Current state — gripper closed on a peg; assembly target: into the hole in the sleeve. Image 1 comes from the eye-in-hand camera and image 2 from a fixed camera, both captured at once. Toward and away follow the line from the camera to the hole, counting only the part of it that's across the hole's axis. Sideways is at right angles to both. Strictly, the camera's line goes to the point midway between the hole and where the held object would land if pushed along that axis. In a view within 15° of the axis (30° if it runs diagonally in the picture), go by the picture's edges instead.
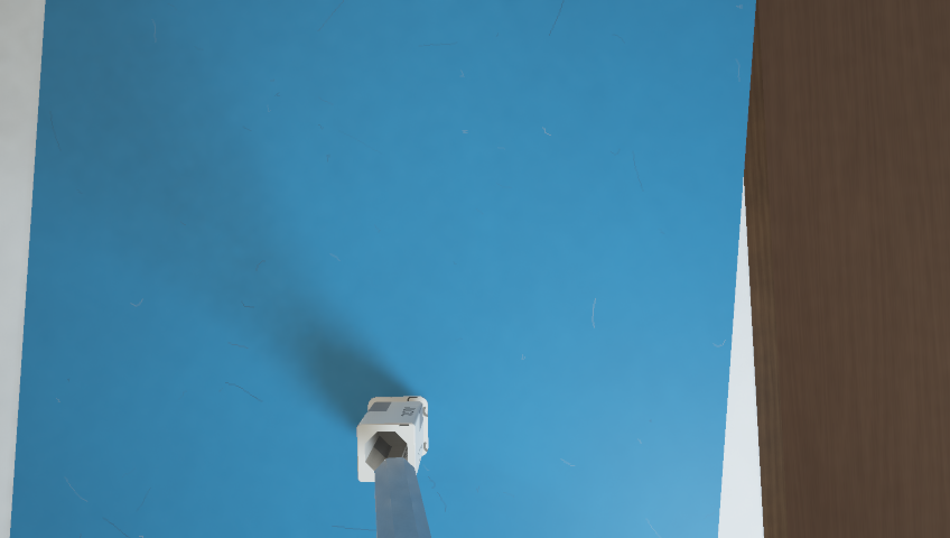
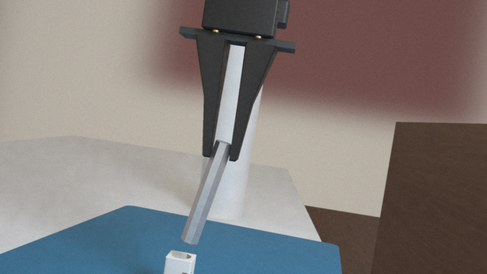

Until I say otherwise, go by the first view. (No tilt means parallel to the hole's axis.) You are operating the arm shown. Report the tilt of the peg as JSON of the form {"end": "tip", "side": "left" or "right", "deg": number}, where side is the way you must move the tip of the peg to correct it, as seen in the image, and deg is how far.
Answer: {"end": "tip", "side": "right", "deg": 10}
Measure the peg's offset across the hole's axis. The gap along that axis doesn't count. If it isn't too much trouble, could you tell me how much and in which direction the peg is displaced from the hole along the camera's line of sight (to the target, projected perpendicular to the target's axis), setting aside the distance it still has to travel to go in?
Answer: 1.5 mm away from the camera
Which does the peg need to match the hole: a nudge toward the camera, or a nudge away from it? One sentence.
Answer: It needs a nudge toward the camera.
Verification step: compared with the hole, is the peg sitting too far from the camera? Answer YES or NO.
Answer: YES
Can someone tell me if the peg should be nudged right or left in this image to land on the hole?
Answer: It should be nudged left.
